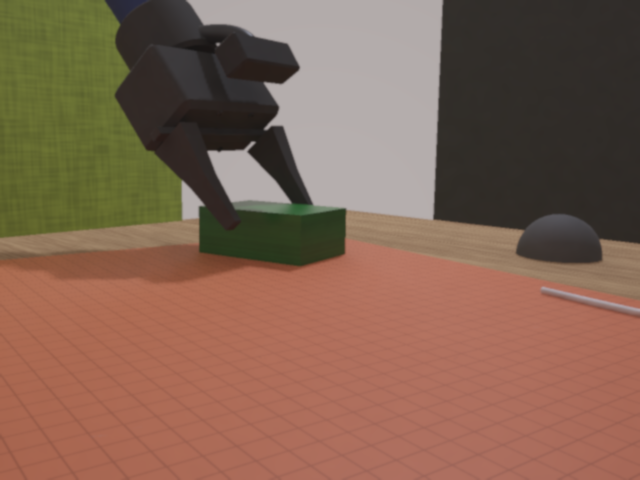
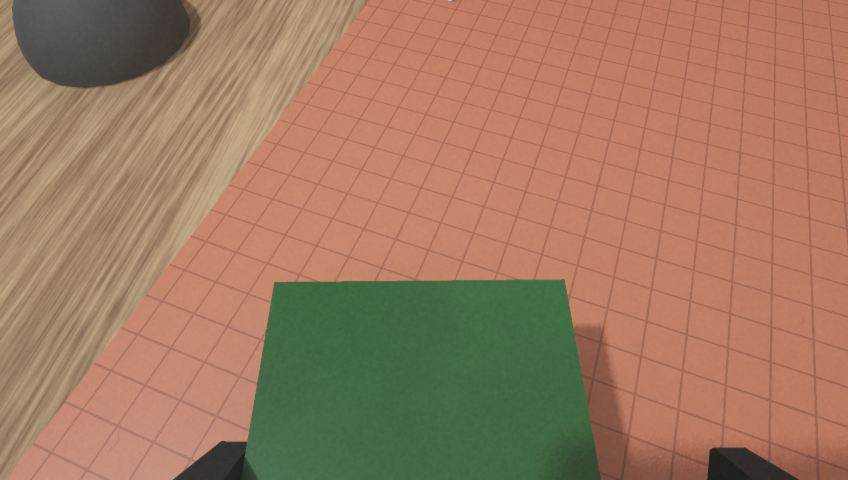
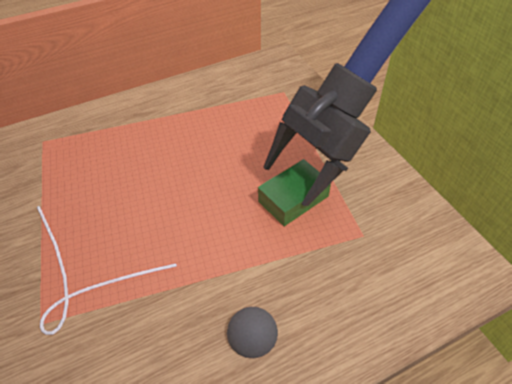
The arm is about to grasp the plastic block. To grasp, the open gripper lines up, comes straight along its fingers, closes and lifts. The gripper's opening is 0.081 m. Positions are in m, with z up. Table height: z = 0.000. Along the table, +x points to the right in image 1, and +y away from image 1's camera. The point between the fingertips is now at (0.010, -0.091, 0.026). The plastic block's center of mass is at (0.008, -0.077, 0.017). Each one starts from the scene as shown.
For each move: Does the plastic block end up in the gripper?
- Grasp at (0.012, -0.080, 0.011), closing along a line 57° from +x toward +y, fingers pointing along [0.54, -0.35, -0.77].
Yes.
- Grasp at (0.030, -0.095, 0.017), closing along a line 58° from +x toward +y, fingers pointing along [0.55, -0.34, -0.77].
Yes.
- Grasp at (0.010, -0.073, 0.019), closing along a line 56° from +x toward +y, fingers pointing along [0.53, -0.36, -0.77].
Yes.
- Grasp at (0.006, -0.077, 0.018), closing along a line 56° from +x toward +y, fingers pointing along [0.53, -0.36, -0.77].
Yes.
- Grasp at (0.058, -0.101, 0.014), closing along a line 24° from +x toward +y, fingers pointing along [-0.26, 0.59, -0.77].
No.
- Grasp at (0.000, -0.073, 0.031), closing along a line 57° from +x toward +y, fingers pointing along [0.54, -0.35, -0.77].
Yes.
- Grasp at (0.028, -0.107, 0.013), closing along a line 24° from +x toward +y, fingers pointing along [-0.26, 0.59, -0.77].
No.
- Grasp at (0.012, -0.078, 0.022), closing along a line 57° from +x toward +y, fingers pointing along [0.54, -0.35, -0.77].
Yes.
